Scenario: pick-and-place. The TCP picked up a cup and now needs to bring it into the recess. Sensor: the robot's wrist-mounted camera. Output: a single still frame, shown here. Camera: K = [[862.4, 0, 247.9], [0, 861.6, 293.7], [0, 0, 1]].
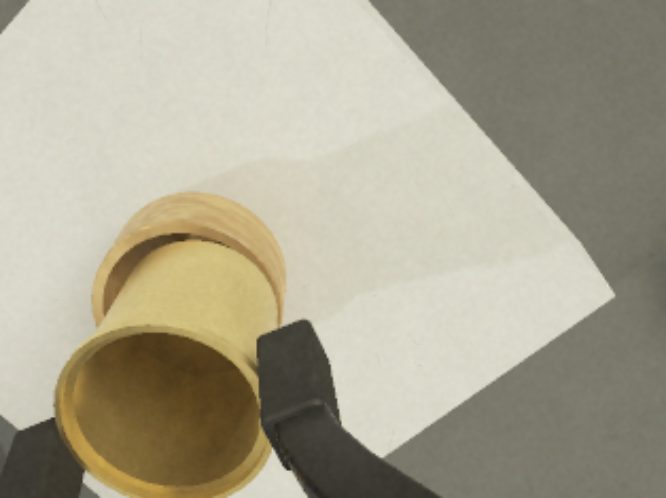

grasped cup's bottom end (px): [199, 311]
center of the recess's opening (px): [185, 311]
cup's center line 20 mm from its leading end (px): [180, 370]
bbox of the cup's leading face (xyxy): [123, 240, 276, 376]
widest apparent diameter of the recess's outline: 169 px
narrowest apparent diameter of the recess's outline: 148 px
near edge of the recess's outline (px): [209, 238]
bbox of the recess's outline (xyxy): [102, 233, 269, 383]
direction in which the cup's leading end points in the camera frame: [0.11, -0.48, 0.87]
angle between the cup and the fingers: 8°
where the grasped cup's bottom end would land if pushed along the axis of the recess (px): [201, 306]

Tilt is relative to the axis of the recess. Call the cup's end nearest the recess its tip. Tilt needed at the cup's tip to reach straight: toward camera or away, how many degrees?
Away, 3°

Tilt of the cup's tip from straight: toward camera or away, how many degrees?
Toward, 3°

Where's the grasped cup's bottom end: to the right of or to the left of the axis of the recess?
right

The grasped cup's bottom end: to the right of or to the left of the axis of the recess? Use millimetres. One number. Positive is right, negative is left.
+2

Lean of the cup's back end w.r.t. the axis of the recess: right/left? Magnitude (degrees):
0°
